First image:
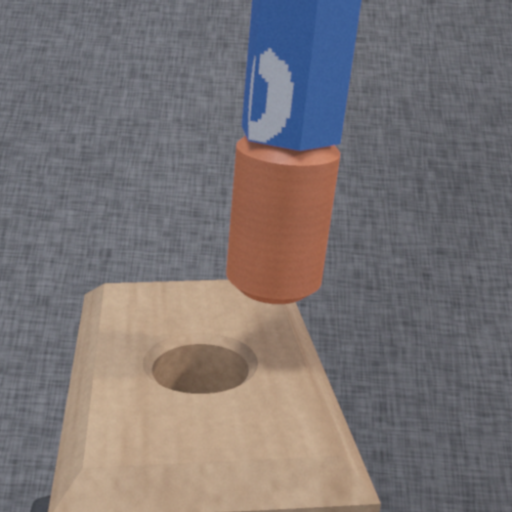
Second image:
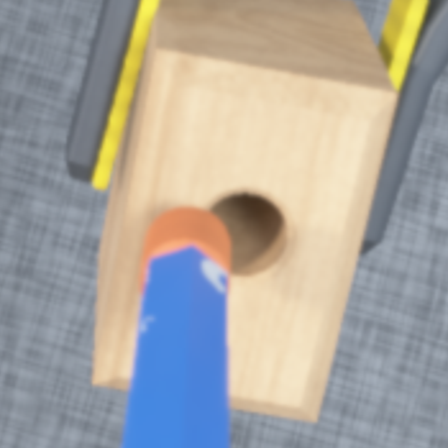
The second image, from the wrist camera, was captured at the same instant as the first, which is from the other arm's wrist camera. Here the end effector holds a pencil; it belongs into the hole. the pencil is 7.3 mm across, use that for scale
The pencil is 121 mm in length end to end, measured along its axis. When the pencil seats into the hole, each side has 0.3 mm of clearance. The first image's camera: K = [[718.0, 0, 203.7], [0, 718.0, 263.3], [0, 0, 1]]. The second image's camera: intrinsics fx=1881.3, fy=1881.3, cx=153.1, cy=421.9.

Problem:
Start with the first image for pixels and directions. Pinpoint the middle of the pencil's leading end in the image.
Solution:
(272, 287)
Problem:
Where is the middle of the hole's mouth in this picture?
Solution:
(200, 361)
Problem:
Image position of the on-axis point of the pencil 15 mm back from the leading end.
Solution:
(294, 92)
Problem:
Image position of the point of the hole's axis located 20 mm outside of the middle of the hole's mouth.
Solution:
(200, 115)
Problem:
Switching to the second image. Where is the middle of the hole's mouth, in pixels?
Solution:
(244, 237)
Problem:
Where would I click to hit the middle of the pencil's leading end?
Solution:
(187, 244)
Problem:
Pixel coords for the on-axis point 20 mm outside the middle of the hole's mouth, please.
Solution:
(257, 321)
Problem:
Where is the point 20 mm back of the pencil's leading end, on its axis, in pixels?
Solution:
(182, 319)
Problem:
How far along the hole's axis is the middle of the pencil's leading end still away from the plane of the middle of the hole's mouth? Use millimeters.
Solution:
6.9 mm
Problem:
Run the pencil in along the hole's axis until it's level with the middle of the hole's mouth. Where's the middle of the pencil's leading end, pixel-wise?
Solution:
(185, 218)
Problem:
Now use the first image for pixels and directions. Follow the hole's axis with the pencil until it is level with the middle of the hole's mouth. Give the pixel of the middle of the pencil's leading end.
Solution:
(268, 364)
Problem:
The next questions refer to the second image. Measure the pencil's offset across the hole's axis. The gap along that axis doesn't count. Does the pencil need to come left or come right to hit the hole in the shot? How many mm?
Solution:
Right, 5.0 mm
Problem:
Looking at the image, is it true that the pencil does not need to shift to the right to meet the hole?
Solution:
No
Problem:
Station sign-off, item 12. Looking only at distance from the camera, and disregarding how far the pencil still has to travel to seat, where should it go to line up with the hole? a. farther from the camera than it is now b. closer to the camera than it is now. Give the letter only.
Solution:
a
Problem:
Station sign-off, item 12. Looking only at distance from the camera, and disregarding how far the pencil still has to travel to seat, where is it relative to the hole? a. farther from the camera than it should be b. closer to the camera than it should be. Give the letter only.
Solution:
b
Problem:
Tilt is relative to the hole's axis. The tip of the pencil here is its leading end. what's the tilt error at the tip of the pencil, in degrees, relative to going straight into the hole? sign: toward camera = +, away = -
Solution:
-3°
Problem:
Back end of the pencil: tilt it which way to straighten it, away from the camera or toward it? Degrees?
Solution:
Away from the camera, 3°
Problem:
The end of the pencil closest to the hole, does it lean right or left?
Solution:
It leans right.
